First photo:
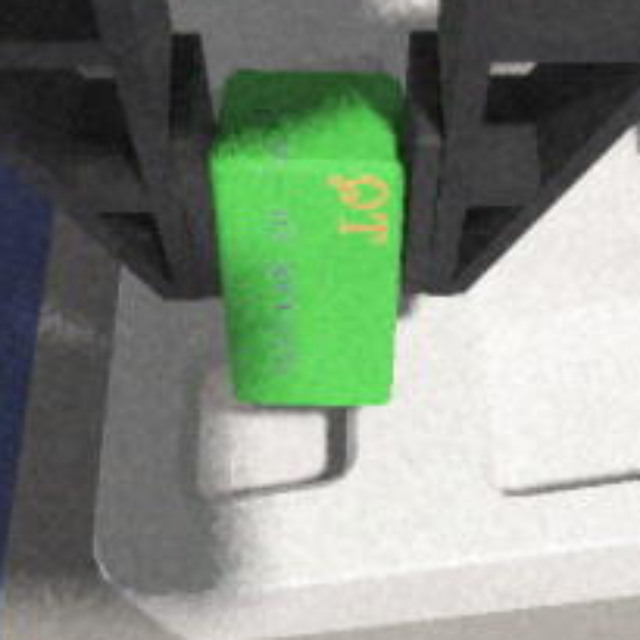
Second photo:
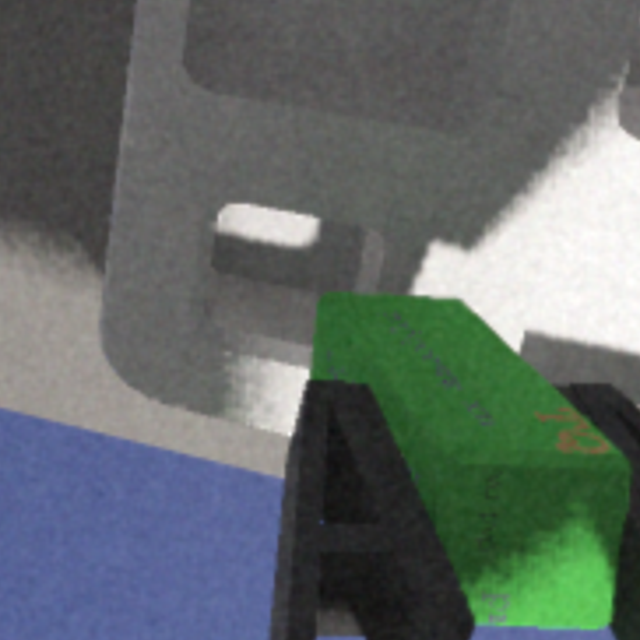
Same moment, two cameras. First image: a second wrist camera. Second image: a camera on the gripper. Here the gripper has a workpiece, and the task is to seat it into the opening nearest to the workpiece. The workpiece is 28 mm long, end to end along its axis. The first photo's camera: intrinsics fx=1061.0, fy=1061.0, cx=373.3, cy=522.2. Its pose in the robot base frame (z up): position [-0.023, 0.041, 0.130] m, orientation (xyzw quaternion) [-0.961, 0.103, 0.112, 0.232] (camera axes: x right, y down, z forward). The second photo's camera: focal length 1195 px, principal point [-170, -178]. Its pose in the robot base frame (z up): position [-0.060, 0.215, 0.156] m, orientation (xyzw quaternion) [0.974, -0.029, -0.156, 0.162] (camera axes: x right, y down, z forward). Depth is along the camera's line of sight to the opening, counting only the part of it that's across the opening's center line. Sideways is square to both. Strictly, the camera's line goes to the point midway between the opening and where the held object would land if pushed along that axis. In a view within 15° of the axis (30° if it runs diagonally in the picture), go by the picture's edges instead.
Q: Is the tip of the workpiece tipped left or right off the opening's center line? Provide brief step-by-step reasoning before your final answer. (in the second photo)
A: Tip at [382, 361]
20 mm back along its center line: [481, 482]
If it were straight, that would be at [407, 515]
The difference has a component of 79.2 px right
At about 11.81 px/mm, that's 79.2 / 11.81 = 6.7 mm
Its rear end leans asin(6.7 / 20) = 20° that way, so its tip points left
=> left

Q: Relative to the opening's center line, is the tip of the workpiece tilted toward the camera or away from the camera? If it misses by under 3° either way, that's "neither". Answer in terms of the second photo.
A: away

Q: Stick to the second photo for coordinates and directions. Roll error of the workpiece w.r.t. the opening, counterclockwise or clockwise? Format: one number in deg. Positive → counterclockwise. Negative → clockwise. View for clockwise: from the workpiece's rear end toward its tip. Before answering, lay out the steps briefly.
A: Across its tip, its midline runs from [315, 358] to [449, 364]
Matched to the opening, that would run from [315, 358] to [449, 364]
So it's rolled about 0°
=> 0

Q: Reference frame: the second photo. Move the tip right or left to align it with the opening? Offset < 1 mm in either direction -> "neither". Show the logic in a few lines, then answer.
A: Tip at [382, 361], opening at [292, 289]
Gap along the axis ≈ 8.9 mm
Pushed straight in, it lands at [373, 306]
Its miss has a component of 79.3 px right
Scale that way ≈ 9.15 px/mm
Offset = 79.3 / 9.15 = 8.7 mm
=> left

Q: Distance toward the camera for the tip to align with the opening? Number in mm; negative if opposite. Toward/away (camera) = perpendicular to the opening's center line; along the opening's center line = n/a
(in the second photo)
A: +2.1

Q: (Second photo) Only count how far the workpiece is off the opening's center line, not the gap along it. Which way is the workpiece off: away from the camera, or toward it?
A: away
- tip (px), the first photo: [315, 357]
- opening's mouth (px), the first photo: [266, 412]
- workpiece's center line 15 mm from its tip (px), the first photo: [313, 240]
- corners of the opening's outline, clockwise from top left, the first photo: [197, 360], [341, 334], [342, 470], [188, 493]
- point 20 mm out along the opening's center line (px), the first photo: [197, 311]
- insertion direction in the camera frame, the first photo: [0.26, 0.42, 0.87]
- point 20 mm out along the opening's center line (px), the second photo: [302, 419]
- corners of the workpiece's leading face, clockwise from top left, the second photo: [322, 294], [456, 300], [442, 427], [308, 421]
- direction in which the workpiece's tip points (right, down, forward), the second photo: [-0.01, -0.12, 0.99]
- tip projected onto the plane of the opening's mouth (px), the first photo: [339, 400]

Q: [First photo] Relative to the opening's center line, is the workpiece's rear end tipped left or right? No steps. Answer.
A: right

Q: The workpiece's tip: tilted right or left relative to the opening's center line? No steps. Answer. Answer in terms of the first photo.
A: left
